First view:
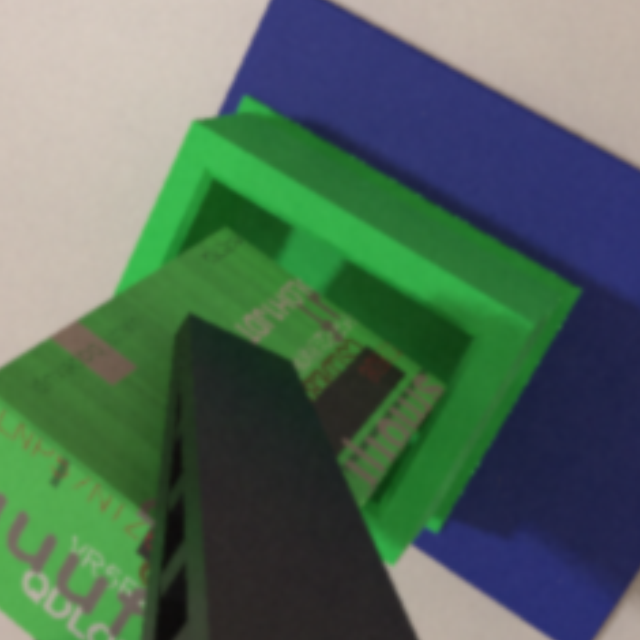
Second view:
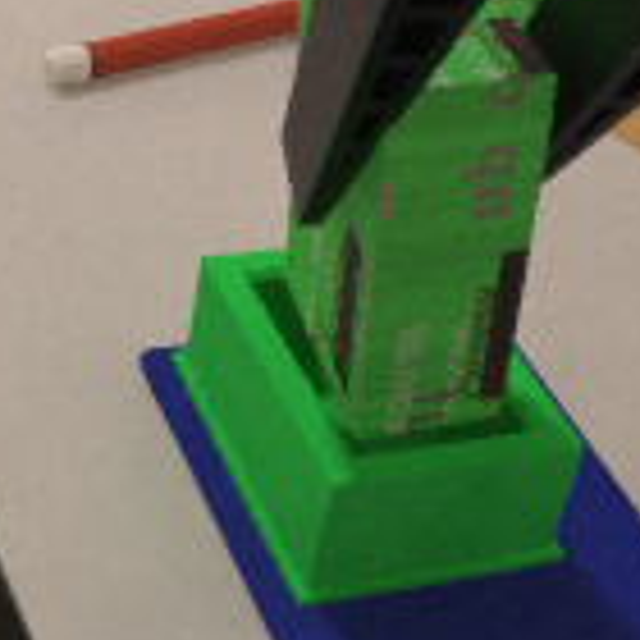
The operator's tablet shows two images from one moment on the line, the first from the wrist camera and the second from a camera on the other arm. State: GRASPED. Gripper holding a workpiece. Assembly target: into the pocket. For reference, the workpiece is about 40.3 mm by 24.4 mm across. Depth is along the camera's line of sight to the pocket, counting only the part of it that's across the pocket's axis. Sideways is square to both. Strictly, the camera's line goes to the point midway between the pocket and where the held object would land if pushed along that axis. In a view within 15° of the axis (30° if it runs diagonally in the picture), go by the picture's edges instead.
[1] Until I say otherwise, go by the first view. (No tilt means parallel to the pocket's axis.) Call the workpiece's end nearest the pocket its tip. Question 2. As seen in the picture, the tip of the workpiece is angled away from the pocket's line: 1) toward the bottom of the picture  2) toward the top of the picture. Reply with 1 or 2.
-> 2
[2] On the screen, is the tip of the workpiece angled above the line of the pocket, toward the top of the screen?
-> Yes
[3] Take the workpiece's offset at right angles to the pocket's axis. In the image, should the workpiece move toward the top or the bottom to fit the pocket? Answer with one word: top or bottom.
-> top
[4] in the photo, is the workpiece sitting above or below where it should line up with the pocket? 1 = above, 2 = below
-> 2
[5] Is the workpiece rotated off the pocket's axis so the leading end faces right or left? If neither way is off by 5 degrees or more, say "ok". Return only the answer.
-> ok
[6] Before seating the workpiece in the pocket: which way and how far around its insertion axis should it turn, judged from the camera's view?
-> counterclockwise 5°
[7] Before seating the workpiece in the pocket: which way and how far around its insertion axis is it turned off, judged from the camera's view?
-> clockwise 5°
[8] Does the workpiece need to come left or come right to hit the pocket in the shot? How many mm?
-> Left, 1.9 mm
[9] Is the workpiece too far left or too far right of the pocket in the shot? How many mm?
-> Right, 1.9 mm
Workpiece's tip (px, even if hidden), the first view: (297, 363)
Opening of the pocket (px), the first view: (291, 342)
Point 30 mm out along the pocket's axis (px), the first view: (208, 391)
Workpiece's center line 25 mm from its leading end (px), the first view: (226, 430)
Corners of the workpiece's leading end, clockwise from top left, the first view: (228, 230), (443, 385), (365, 496), (164, 344)
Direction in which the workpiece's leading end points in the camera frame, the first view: [0.42, -0.27, 0.86]
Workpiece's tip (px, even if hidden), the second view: (388, 346)
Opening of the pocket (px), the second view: (386, 347)
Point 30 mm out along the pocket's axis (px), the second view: (421, 194)
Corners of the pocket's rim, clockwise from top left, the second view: (250, 274), (410, 258), (530, 425), (356, 451)
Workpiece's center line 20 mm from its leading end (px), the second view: (399, 250)
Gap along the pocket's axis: 2.6 mm
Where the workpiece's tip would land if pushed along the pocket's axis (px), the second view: (385, 359)
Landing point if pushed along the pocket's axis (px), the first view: (303, 359)
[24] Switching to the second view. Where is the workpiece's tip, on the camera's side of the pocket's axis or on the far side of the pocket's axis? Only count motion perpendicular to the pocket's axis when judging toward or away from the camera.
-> Camera's side
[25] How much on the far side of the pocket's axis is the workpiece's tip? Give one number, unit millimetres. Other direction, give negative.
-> -3.3
